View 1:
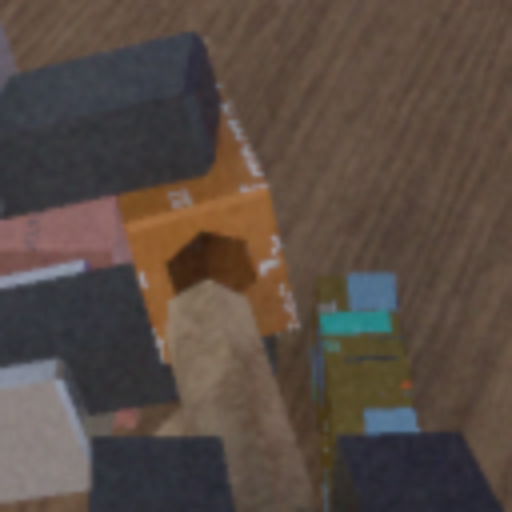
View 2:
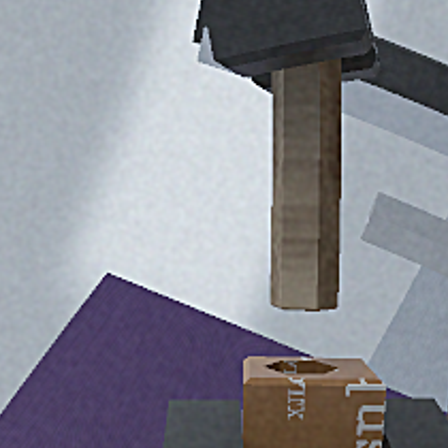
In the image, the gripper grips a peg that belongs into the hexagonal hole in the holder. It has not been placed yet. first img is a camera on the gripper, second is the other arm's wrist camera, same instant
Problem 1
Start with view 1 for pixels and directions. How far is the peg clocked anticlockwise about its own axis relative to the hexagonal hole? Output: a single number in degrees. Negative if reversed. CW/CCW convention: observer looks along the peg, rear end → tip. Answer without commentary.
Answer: -14
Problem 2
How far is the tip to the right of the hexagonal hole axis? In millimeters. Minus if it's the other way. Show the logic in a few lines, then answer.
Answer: Tip at (205, 317), hexagonal hole at (211, 271)
Gap along the axis ≈ 11.2 mm
Pushed straight in, it lands at (193, 275)
Its miss has a component of 18.3 px to the left
Scale that way ≈ 7.08 px/mm
Offset = 18.3 / 7.08 = 2.6 mm
Answer: -2.6
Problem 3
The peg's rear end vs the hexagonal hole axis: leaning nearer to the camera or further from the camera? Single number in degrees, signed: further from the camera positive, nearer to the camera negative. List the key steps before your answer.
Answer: If it were straight, the peg would be seen about 33° from end-on
It's seen about 33° from end-on
Its rear end leans 33 - 33 = 0°
Answer: 0
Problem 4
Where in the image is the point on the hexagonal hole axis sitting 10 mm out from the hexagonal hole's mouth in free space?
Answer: (223, 308)
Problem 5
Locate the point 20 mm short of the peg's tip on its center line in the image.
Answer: (230, 404)
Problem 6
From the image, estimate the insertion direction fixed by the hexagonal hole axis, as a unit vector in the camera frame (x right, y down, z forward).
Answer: [-0.08, -0.54, 0.84]
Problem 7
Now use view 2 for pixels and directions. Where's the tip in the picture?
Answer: (303, 307)
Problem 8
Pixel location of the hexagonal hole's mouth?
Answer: (301, 367)
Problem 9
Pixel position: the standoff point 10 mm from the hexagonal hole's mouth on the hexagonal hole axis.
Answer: (303, 312)
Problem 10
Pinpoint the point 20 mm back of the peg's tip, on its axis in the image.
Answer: (305, 193)
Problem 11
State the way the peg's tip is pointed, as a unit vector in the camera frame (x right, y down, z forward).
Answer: [-0.01, 0.99, 0.17]
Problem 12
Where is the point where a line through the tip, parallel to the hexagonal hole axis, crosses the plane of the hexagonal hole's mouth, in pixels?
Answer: (301, 370)
